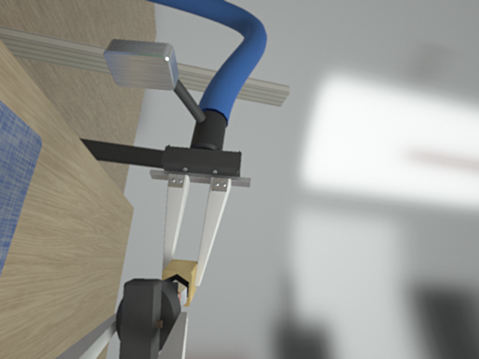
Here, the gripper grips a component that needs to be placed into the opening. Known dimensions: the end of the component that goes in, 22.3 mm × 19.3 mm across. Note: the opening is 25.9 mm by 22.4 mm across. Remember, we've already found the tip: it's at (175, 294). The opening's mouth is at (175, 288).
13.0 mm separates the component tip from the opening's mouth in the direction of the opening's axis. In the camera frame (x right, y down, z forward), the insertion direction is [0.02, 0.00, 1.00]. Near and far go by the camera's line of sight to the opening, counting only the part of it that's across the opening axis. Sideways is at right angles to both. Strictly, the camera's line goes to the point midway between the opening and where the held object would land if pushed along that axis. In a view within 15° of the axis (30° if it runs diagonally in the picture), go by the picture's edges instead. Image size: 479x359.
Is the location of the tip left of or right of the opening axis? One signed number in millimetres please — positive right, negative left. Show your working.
Tip at (175, 294), opening at (175, 288)
Gap along the axis ≈ 13.0 mm
Pushed straight in, it lands at (179, 287)
Its miss has a component of 2.5 px right
Scale that way ≈ 1.15 px/mm
Offset = 2.5 / 1.15 = 2.2 mm
=> 2.2

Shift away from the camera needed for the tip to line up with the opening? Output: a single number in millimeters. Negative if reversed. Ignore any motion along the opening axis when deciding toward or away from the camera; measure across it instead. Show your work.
Tip at (175, 294), opening at (175, 288)
Gap along the axis ≈ 13.0 mm
Pushed straight in, it lands at (179, 287)
Its miss has a component of 2.8 px closer to the camera
Scale that way ≈ 1.15 px/mm
Offset = 2.8 / 1.15 = 2.4 mm
=> 2.4

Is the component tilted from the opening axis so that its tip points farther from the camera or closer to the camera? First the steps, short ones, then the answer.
Tip at (175, 294)
50 mm back along its center line: (148, 316)
If it were straight, that would be at (155, 329)
The difference has a component of 7.4 px closer to the camera
At about 1.57 px/mm, that's 7.4 / 1.57 = 4.7 mm
Its rear end leans asin(4.7 / 50) = 5° that way, so its tip points farther from the camera
=> Farther

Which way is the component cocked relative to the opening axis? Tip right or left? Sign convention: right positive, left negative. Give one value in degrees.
9

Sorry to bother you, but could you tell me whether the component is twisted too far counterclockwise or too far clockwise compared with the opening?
Counterclockwise

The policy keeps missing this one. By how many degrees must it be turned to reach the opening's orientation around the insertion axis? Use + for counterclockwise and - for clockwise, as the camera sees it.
-6°

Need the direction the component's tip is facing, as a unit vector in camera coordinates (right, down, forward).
[0.10, 0.16, 0.98]

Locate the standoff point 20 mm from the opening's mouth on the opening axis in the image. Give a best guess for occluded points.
(169, 299)
